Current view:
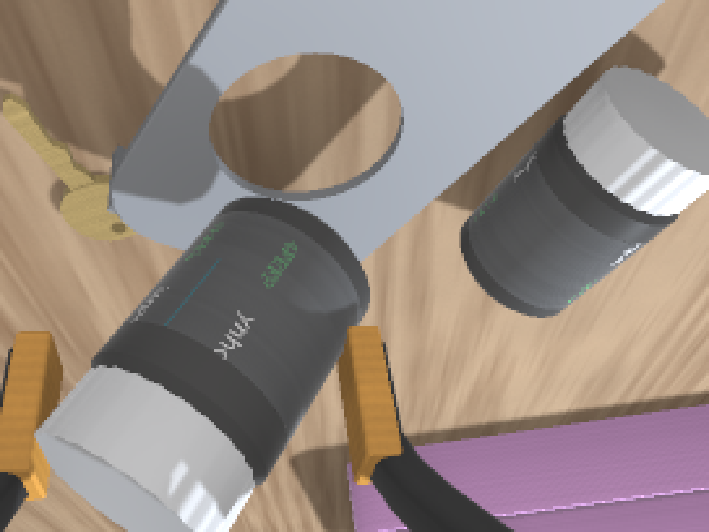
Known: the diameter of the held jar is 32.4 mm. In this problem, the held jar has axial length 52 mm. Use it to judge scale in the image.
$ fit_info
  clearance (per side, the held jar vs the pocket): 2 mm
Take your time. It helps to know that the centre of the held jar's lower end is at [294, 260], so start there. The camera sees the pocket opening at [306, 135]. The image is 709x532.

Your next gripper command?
Tilt the held jar's back end 33° to the right and 7° away from the viewer, pivoting on its leading end. Move the held jar 4.9 mm to the right and 12.1 mm toward the viewer. Then guide it straight in.
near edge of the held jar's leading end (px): [291, 204]
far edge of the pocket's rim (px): [312, 199]
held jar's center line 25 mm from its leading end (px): [221, 361]
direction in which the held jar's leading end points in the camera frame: [0.49, -0.67, 0.56]
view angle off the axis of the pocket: 43°
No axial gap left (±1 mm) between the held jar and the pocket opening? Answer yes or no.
no
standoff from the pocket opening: 19.4 mm
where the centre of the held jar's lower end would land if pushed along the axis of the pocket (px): [286, 182]
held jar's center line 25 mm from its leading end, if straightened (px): [307, 382]
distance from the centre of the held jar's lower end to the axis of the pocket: 13.0 mm
